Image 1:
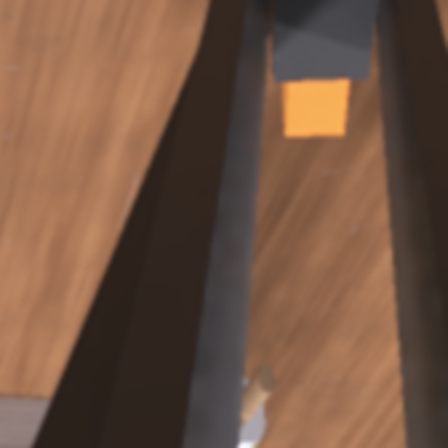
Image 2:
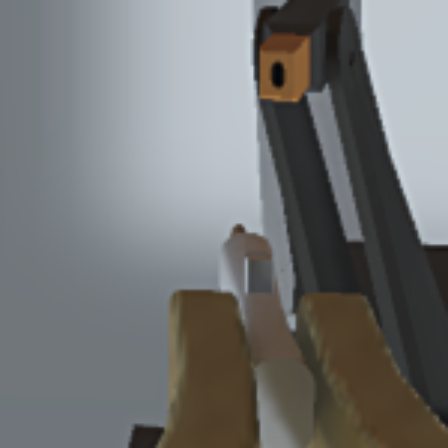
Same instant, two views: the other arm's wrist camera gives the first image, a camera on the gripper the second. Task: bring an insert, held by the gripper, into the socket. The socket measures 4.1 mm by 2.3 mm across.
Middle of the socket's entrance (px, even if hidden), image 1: (311, 105)
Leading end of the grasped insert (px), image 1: (266, 378)
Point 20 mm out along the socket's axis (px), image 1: (304, 206)
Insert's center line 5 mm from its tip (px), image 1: (253, 395)
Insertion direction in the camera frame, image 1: [0.04, -0.63, -0.77]
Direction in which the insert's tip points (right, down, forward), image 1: [0.34, -0.61, -0.71]
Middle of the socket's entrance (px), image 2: (277, 75)
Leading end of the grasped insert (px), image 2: (238, 239)
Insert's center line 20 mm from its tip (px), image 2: (256, 307)
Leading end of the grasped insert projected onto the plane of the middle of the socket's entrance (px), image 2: (306, 134)
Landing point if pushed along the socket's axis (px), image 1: (274, 181)
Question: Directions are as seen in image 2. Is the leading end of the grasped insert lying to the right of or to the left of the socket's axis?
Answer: Right
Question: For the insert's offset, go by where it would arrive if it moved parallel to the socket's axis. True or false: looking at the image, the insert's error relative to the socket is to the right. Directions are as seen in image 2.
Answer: True
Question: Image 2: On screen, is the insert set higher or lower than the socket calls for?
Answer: lower
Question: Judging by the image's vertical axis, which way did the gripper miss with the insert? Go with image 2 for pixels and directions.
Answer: Down
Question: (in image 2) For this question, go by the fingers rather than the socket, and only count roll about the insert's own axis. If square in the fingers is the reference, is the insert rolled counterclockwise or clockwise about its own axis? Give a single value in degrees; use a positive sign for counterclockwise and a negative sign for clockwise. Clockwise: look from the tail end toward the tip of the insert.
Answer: +1.5
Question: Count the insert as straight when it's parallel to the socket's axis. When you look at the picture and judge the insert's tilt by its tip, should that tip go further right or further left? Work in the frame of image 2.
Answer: The tip should go further right.
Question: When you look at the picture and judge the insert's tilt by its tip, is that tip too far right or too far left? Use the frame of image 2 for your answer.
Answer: The tip is too far left.
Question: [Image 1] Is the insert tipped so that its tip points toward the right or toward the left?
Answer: Its tip points toward the right.
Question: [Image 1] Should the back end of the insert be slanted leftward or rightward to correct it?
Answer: It should be slanted rightward.
